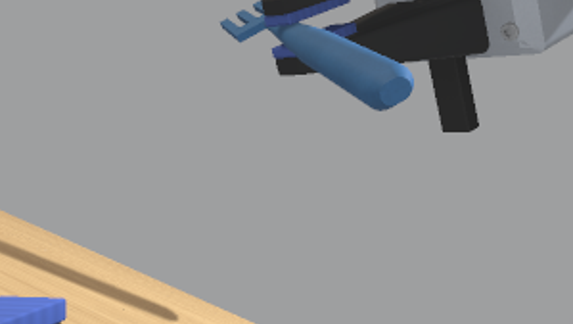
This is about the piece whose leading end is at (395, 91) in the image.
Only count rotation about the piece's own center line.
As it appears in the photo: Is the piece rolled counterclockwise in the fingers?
yes

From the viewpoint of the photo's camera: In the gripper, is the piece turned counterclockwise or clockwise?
counterclockwise

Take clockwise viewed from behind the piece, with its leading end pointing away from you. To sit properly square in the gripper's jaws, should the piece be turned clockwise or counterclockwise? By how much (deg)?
15° counterclockwise

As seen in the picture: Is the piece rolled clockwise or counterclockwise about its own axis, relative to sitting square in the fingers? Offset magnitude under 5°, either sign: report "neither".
counterclockwise
